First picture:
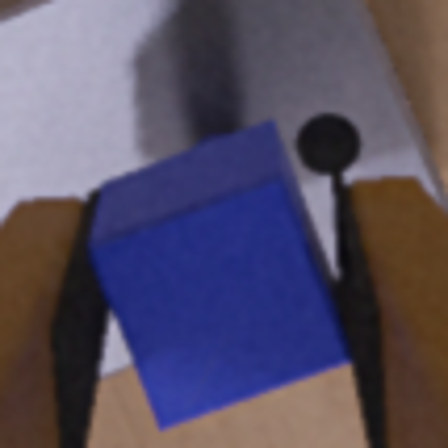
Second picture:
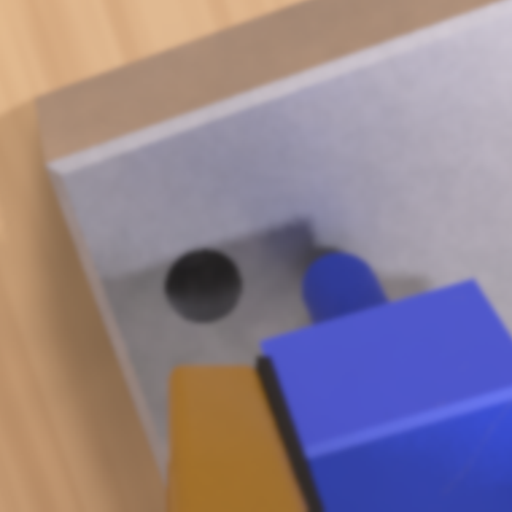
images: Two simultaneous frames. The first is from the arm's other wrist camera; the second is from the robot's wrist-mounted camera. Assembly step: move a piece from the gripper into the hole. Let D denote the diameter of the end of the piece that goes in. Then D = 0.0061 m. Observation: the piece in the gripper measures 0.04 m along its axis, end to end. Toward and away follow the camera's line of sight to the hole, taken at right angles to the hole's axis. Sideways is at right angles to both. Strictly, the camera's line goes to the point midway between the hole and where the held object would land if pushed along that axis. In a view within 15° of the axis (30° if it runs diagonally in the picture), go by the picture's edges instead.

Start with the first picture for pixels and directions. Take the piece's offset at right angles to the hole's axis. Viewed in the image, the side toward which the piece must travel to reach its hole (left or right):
Right

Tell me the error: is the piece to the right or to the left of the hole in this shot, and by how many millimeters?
To the left, 10 millimeters

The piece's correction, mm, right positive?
10 mm
